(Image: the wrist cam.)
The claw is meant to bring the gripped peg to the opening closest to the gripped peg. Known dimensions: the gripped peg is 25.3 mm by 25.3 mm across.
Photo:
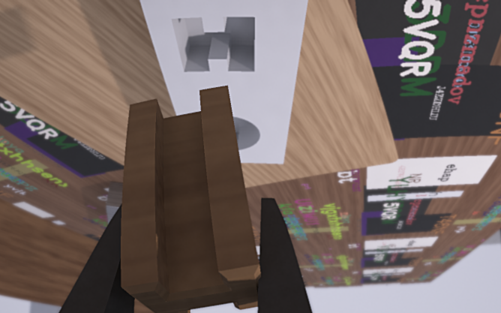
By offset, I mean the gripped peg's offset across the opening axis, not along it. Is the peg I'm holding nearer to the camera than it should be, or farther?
It's nearer than it should be.
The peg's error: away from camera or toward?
Toward the camera.
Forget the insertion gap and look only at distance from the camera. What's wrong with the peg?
Too close to the camera.
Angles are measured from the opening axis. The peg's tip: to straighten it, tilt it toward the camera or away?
Toward, by 13°.
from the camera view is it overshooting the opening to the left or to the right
to the left
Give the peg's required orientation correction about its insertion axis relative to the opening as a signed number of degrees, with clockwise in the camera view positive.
2°
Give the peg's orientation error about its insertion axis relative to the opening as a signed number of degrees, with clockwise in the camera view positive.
-2°
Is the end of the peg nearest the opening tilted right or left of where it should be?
left
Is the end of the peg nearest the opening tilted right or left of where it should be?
left
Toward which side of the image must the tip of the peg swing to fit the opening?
Right
